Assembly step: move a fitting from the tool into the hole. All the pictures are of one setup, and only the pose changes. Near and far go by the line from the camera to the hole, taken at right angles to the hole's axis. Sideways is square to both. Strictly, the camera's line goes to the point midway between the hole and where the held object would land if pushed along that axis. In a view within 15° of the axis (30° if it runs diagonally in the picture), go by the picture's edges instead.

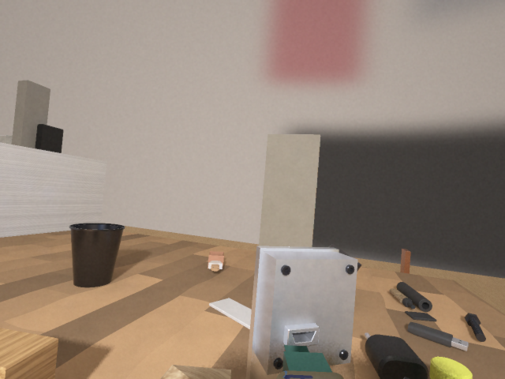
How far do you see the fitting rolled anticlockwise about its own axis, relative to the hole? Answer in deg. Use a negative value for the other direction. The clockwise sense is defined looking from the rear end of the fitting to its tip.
1
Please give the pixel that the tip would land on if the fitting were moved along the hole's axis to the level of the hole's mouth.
(293, 347)

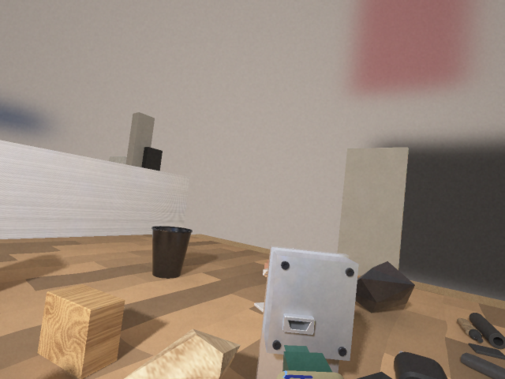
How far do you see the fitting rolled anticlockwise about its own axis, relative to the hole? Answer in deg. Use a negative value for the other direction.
3
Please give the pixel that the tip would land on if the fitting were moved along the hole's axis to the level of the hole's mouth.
(286, 326)

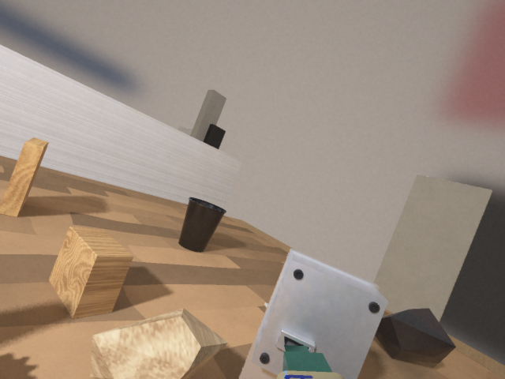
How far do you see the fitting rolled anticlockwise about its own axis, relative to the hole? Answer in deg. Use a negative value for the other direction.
18
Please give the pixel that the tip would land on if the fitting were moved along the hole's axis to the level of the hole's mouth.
(294, 347)

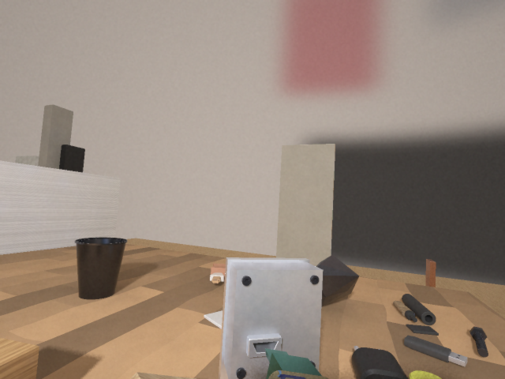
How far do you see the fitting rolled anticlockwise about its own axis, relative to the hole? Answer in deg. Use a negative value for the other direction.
-12
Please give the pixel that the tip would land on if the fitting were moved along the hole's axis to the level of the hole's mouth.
(268, 344)

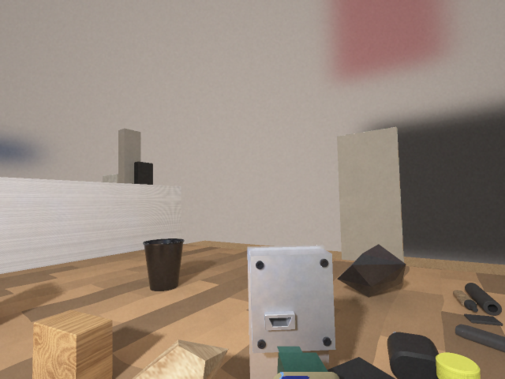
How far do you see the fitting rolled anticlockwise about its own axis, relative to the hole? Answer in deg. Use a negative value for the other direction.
-5
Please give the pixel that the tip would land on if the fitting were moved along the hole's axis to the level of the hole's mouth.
(280, 325)

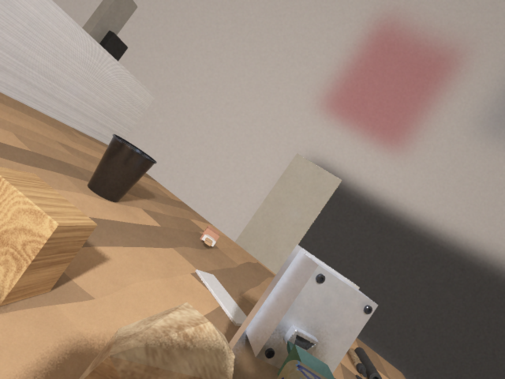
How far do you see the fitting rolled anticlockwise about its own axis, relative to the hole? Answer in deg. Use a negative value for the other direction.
2
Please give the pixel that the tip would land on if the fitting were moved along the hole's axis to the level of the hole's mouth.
(290, 340)

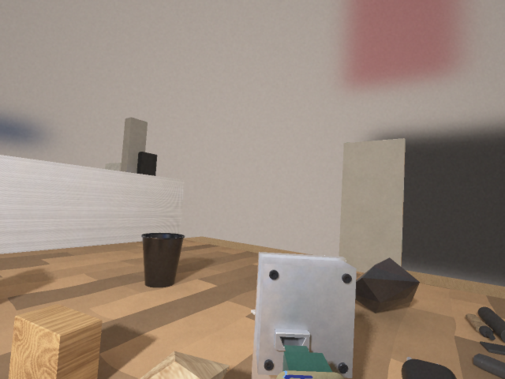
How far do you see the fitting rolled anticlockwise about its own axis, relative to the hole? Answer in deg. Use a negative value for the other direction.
0
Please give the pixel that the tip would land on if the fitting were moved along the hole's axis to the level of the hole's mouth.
(292, 342)

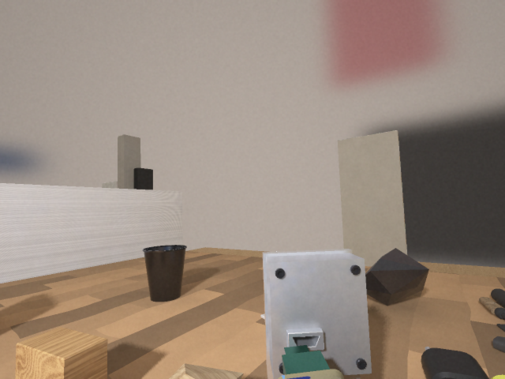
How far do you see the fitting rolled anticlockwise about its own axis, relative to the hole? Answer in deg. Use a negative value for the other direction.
3
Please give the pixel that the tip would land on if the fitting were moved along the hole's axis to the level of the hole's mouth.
(295, 349)
